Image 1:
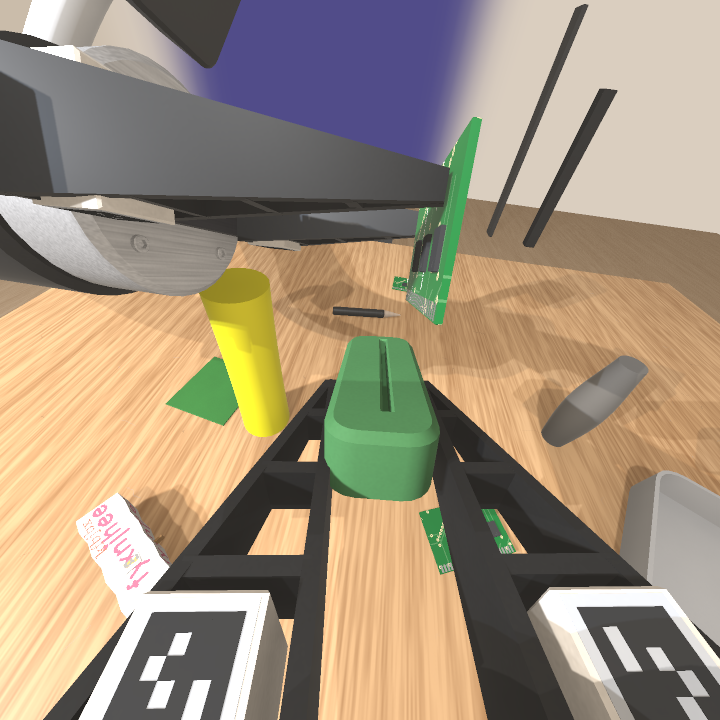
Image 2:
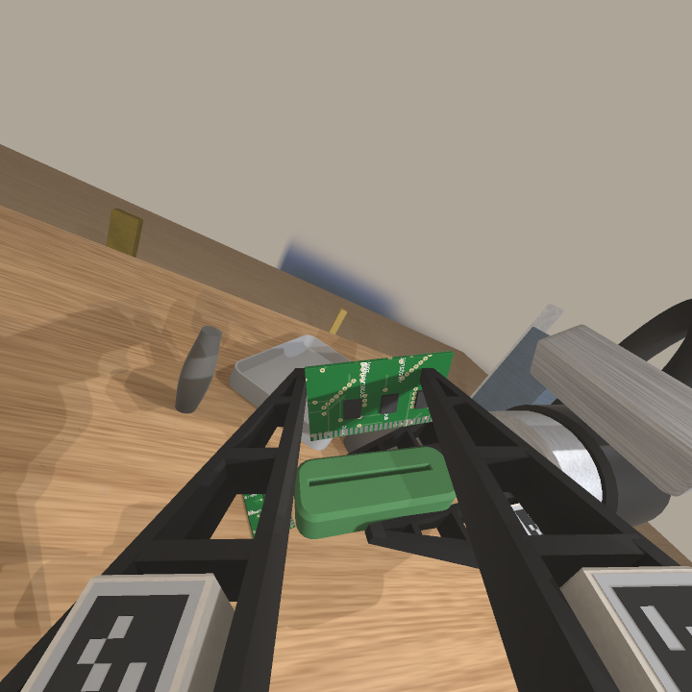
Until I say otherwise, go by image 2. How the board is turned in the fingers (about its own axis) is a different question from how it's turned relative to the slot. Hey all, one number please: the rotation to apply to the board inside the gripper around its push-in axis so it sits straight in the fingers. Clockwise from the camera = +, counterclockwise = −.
11°
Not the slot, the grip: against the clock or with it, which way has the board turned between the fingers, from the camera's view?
against
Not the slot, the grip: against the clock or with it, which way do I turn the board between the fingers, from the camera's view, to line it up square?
with
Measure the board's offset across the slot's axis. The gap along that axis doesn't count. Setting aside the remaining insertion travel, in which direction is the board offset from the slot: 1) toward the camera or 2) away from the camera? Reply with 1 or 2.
2
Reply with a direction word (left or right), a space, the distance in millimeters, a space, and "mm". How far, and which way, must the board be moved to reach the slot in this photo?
right 4 mm
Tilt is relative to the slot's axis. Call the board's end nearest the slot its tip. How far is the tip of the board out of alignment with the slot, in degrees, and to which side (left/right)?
6 degrees, right
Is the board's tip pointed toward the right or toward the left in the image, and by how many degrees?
Toward the right, 6°
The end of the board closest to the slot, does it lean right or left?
It leans right.
